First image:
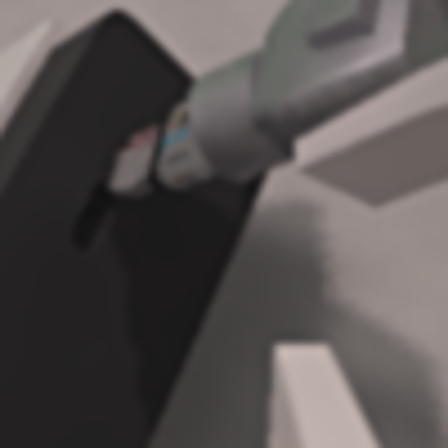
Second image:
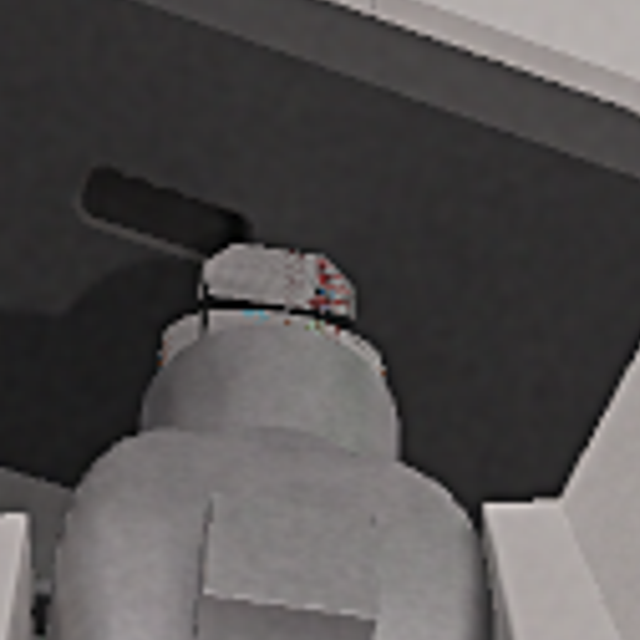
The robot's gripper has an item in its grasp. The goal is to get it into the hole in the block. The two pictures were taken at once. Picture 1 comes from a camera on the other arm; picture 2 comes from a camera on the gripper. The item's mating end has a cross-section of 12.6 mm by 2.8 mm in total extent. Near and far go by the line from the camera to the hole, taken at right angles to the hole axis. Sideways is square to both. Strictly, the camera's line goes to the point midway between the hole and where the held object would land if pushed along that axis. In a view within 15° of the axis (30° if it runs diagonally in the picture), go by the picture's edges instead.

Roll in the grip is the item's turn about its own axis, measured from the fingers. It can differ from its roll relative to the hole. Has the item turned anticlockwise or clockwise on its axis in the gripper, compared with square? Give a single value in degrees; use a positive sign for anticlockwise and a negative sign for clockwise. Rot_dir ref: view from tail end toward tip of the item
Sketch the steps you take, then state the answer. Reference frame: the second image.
Across its tip, its midline runs from (229, 252) to (324, 266)
Square in the fingers, that would run from (229, 259) to (324, 259)
So it's rolled about 10° clockwise
Answer: -10
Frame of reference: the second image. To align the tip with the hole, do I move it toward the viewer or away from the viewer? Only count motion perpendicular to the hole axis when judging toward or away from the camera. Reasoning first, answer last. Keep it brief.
The second image: tip at (277, 259), hole at (164, 218)
The first image: tip at (119, 173), hole at (95, 215)
Let g be the gap along the axis, d the offset away from the second image's camera, and s the offset to the right in the second image
s ≈ 9.7 mm
In the second image it looks 2.3 mm out along the axis: 0.41 g + 0.91 d - 0.06 s = 2.3
In the first image it looks 7.2 mm out along the axis: 0.69 g + 0.5 d + 0.52 s = 7.2
Solving: g = 1.2 mm, d = 2.6 mm
Answer: toward
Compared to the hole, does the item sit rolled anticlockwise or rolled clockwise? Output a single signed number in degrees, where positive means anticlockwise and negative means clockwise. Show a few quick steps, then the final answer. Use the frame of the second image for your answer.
Across its tip, its midline runs from (229, 252) to (324, 266)
Matched to the hole, that would run from (232, 244) to (321, 274)
So it's rolled about 11° anticlockwise
Answer: 11
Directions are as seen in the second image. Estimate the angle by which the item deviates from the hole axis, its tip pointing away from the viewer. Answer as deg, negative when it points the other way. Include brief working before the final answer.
Tip at (277, 259)
30 mm back along its center line: (268, 454)
If it were straight, that would be at (275, 435)
The difference has a component of 19.2 px away from the viewer
At about 11.8 px/mm, that's 19.2 / 11.8 = 1.6 mm
Its tail end leans asin(1.6 / 30) = 3° that way, so its tip points toward the viewer
Answer: -3
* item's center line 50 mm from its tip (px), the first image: (336, 79)
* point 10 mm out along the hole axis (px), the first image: (132, 197)
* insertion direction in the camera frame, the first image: [-0.58, 0.21, 0.79]
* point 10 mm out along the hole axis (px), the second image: (159, 269)
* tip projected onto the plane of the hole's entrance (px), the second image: (277, 253)
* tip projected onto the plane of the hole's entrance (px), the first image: (114, 175)
